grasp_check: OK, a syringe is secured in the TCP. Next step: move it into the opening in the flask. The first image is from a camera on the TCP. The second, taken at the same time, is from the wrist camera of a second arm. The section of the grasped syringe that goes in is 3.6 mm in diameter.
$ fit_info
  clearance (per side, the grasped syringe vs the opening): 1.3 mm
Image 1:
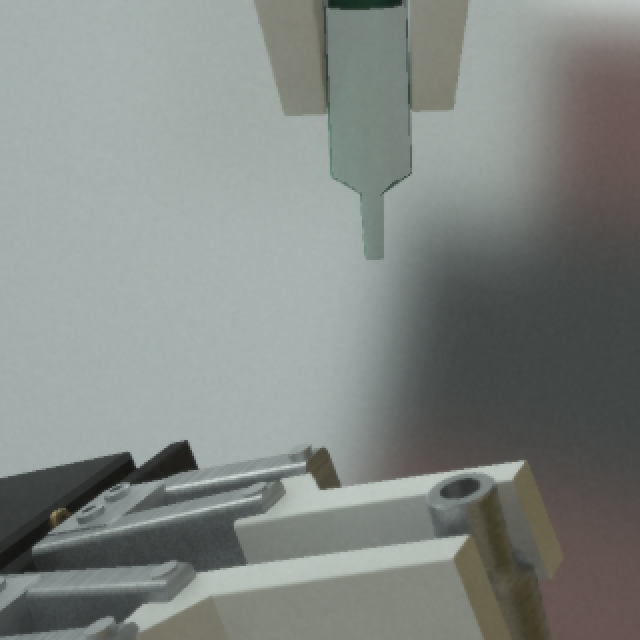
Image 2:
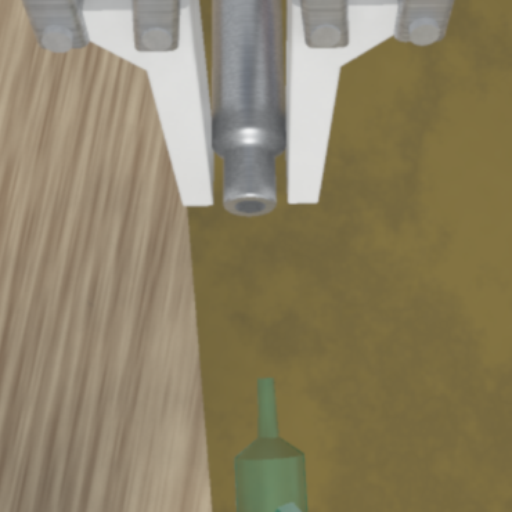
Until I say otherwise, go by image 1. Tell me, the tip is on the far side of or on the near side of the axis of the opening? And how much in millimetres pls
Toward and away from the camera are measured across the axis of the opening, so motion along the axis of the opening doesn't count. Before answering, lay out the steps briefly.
Image 1: tip at [374, 257], opening at [460, 488]
Image 2: tip at [265, 378], opening at [250, 206]
Let g be the gap along the axis, d the offset away from image 1's camera, and s the offset to the right in image 1
s ≈ -4.0 mm
In image 1 it looks 34.5 mm out along the axis: 0.91 g + 0.41 d = 34.5
In image 2 it looks 2.3 mm across the axis (right is positive): 0.84 d + 0.54 s = 2.3
Solving: g = 35.5 mm, d = 5.3 mm
Answer: far side, 5.3 mm
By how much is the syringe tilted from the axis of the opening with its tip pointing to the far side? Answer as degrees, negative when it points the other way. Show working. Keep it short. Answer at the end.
If it were straight, the syringe would be seen about 77° from end-on
It's seen about 72° from end-on
Its back end leans 77 - 72 = 5° to the near side, so its tip points to the far side
Answer: +5
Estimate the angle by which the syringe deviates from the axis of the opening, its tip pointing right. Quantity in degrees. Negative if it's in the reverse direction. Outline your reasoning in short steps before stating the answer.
Tip at [374, 257]
30 mm back along its center line: [367, 57]
If it were straight, that would be at [325, 61]
The difference has a component of 41.5 px right
At about 6.92 px/mm, that's 41.5 / 6.92 = 6.0 mm
Its back end leans asin(6.0 / 30) = 12° that way, so its tip points left
Answer: -12
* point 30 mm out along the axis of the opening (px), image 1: [412, 294]
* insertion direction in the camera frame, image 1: [0.24, 0.97, 0.09]
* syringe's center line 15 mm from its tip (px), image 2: [270, 469]
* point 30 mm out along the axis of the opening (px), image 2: [252, 356]
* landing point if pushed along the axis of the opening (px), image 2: [261, 193]
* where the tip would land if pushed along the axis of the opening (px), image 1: [430, 480]
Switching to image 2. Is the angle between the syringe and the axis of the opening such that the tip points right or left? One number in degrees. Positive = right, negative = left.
-2
